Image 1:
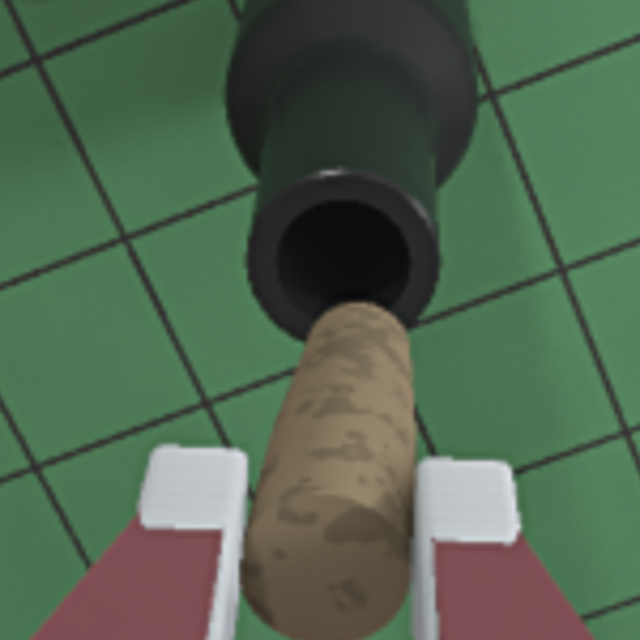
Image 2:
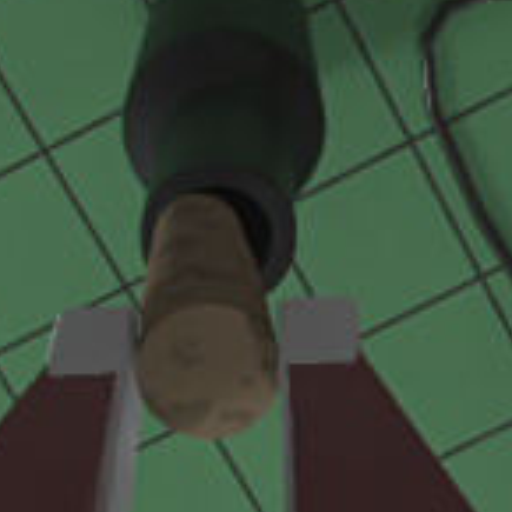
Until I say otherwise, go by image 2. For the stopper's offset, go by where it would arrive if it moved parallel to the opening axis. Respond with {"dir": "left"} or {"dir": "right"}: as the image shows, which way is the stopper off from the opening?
{"dir": "left"}
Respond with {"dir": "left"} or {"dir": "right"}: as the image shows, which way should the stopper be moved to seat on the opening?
{"dir": "right"}
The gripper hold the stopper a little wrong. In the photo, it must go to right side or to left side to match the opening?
Right side
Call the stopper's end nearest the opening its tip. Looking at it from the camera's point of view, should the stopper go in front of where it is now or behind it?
behind
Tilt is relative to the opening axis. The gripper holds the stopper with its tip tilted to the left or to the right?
The tip is tilted to the left.
